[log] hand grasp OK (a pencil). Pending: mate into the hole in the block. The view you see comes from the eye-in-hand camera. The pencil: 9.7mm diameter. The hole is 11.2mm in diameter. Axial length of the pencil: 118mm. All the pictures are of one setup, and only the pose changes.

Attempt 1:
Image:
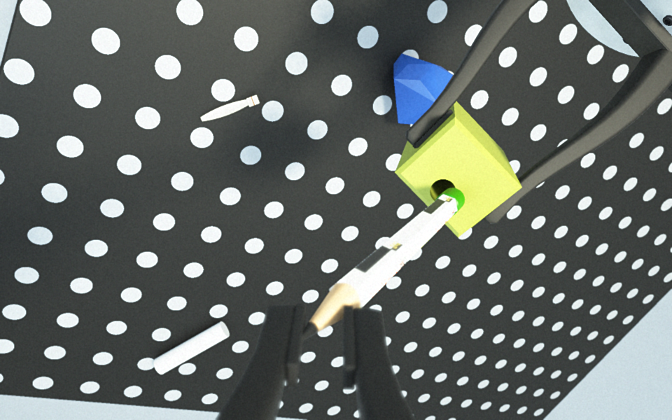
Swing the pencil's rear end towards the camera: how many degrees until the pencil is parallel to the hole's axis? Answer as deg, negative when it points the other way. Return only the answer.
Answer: -2
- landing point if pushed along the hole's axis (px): (453, 191)

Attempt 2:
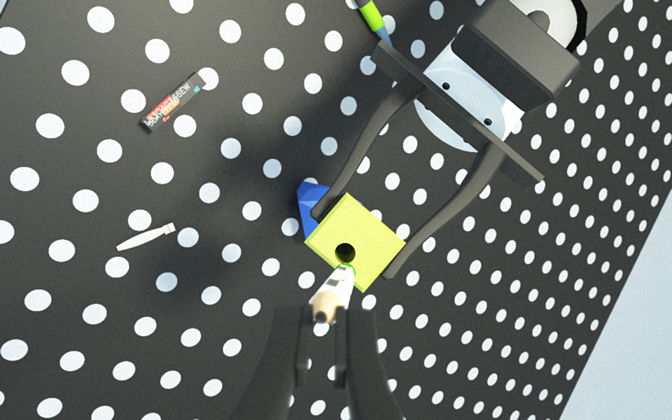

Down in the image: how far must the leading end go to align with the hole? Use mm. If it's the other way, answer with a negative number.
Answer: -4.6

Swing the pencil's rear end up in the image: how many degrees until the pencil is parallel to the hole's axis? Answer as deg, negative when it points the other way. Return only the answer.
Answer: -4
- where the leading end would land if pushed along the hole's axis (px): (345, 262)

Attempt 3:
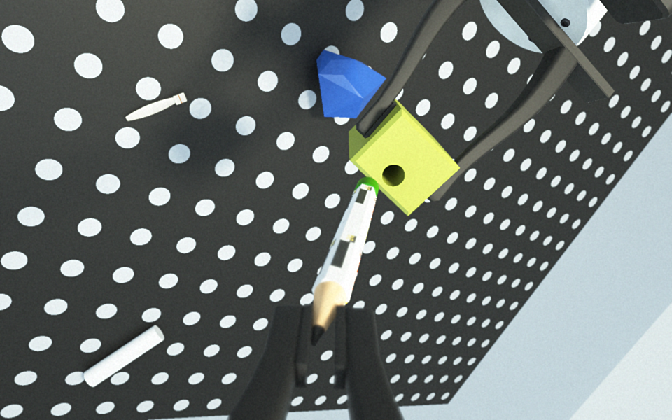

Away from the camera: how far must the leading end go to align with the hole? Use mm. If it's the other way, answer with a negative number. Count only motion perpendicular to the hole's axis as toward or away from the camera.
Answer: +5.4

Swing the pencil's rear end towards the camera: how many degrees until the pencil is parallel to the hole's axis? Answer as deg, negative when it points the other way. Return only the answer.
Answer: -3
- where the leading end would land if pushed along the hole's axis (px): (365, 171)

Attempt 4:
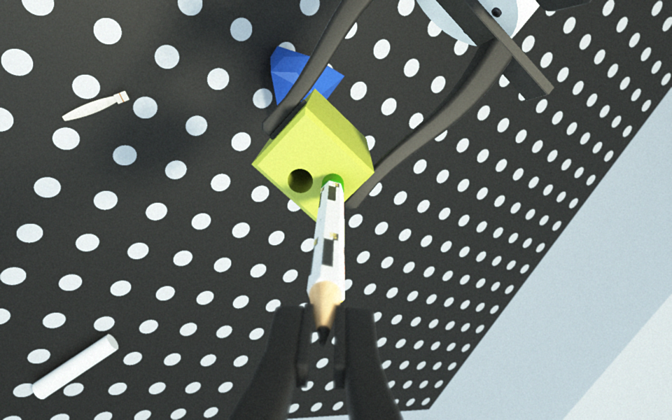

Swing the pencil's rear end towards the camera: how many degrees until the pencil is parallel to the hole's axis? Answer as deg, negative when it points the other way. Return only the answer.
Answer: 0
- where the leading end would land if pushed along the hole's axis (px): (332, 183)

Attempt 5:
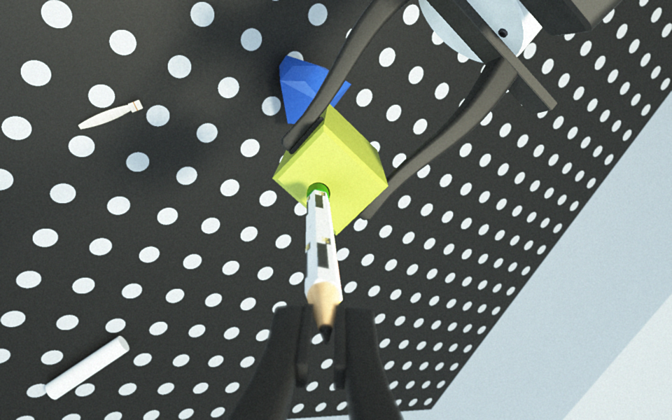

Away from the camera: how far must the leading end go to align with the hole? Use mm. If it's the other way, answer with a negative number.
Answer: +3.9

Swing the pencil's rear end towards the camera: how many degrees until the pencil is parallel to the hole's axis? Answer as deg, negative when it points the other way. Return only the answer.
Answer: -3
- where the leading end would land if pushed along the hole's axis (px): (318, 185)

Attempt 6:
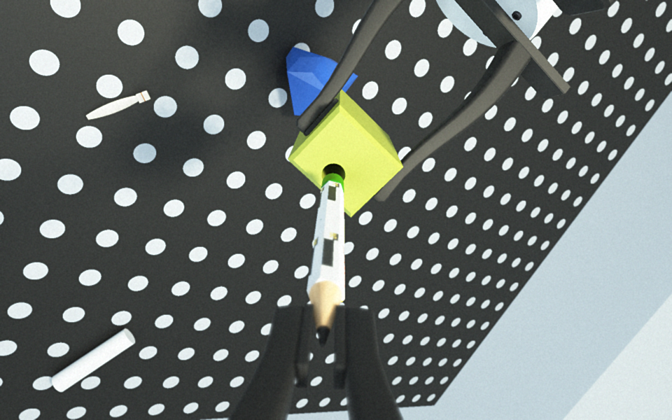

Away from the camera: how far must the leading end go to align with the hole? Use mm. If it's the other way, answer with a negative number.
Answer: 0.0

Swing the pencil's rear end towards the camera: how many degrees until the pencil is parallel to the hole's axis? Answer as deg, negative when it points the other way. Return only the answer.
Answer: 0
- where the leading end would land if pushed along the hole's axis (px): (333, 174)
